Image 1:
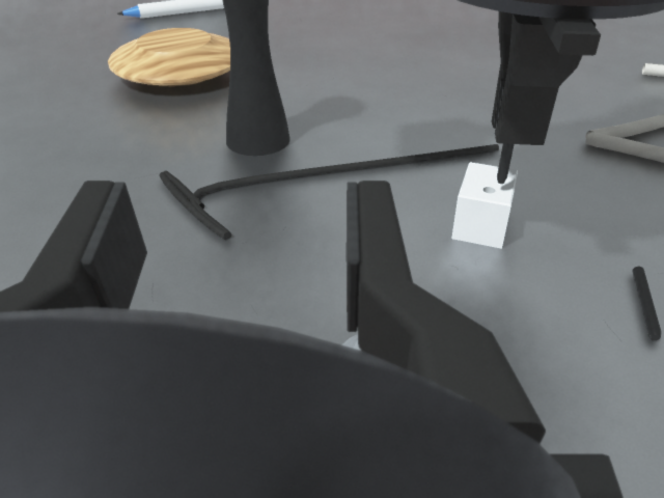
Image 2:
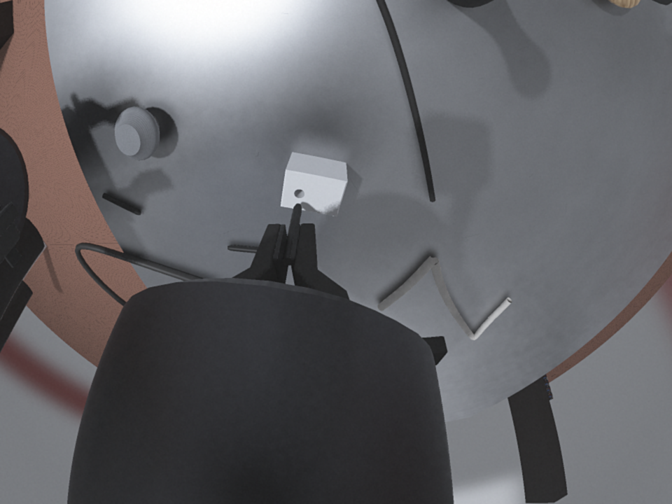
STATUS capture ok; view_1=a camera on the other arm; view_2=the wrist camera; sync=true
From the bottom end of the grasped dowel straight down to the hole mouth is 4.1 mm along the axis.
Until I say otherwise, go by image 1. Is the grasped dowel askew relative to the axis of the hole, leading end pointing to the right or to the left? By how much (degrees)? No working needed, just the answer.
0°
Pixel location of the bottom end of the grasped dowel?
x=500, y=182
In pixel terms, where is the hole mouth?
x=489, y=190
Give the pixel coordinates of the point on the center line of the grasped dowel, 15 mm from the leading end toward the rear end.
x=507, y=147
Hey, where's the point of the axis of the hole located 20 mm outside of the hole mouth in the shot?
x=497, y=144
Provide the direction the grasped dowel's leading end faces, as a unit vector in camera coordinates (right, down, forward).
[0.00, 0.79, 0.61]
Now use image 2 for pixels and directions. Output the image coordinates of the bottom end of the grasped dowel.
x=298, y=205
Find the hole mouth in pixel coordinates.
x=299, y=193
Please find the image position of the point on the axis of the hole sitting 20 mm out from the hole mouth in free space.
x=293, y=219
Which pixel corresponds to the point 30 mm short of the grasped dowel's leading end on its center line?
x=289, y=250
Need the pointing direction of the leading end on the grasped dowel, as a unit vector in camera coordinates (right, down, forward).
[0.00, -0.70, 0.72]
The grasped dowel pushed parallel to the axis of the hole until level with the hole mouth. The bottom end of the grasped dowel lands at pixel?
x=299, y=200
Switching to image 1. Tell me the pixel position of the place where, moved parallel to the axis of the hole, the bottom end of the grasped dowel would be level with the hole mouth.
x=499, y=191
